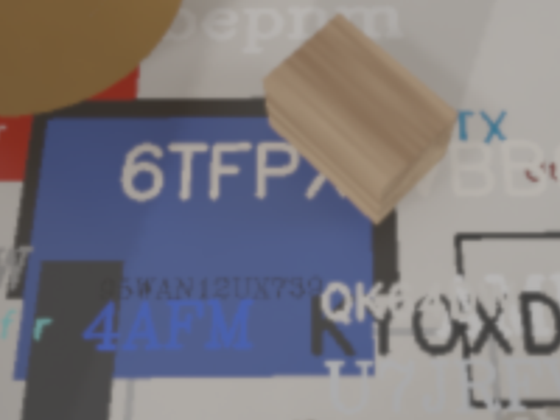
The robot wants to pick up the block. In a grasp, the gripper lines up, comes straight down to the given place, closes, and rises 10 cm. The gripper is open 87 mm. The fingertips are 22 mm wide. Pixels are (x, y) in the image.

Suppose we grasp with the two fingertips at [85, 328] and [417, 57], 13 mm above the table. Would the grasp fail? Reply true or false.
false
